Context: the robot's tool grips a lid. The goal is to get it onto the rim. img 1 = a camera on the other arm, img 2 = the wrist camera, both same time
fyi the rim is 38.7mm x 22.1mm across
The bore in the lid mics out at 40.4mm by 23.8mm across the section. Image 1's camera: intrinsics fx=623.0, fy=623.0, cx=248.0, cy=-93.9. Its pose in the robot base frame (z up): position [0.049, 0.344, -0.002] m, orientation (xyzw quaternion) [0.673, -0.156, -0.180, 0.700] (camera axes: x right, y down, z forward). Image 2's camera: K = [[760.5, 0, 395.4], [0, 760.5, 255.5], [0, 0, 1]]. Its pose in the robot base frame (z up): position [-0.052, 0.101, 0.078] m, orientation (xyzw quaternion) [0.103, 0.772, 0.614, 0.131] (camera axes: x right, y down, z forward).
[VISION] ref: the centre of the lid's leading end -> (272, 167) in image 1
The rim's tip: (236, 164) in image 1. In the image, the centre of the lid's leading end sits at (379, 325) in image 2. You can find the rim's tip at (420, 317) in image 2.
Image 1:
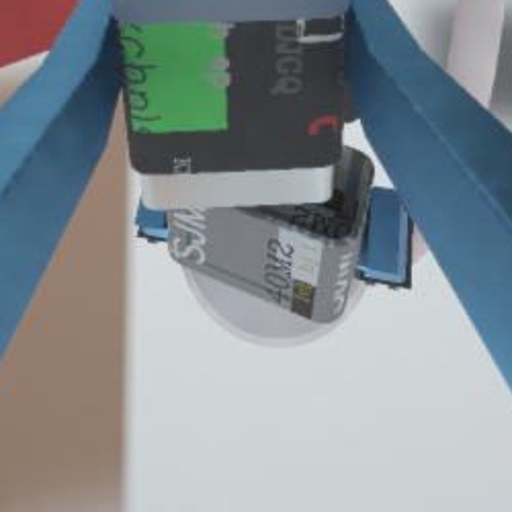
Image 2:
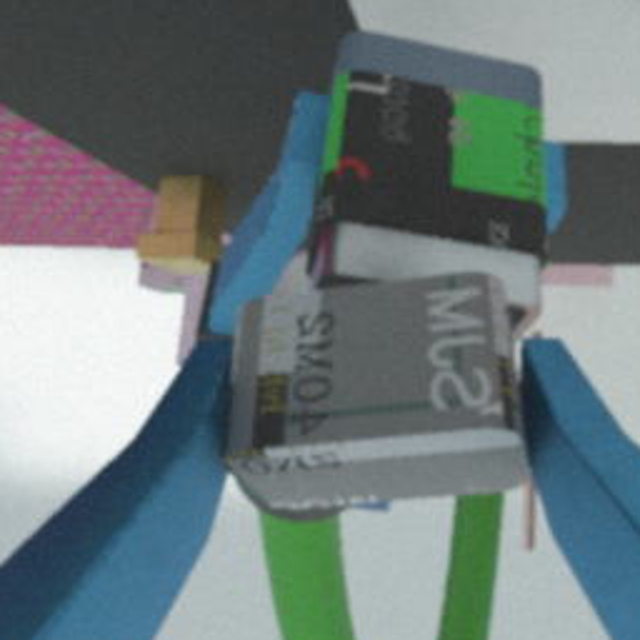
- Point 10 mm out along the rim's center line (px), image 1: (238, 200)
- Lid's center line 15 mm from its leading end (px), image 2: (380, 409)
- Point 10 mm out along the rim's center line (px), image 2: (418, 370)
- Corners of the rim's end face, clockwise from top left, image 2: (320, 270), (548, 307), (504, 356), (304, 326)
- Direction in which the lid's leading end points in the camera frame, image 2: [-0.02, -0.82, 0.58]
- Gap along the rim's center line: 5 mm
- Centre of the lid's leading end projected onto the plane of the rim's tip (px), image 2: (381, 301)
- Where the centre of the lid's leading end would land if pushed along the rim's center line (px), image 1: (272, 150)
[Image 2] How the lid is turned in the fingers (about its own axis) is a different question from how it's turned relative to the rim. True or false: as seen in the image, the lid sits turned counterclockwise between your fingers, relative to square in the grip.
True
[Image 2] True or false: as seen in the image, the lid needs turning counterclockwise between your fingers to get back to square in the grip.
False
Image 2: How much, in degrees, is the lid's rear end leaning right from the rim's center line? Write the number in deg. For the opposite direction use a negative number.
+5
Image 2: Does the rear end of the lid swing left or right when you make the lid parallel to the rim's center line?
Left
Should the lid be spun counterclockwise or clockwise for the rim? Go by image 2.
Clockwise
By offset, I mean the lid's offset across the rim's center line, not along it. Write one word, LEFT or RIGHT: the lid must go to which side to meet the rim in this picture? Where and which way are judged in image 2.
RIGHT
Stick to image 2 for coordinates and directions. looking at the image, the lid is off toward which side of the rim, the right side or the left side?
the left side
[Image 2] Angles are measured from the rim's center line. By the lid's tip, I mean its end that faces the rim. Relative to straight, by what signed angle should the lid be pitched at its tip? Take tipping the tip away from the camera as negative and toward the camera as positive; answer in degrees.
+5°
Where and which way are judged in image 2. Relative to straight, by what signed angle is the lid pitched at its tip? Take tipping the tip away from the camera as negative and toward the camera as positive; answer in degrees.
-5°
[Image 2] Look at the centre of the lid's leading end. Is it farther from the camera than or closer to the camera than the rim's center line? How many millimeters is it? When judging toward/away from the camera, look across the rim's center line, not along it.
5 mm closer
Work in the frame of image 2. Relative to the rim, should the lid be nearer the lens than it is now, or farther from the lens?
Farther
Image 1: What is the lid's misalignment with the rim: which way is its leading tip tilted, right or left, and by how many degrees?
Right, 4 degrees
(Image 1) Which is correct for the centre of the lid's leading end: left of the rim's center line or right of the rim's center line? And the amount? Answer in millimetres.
8 mm right
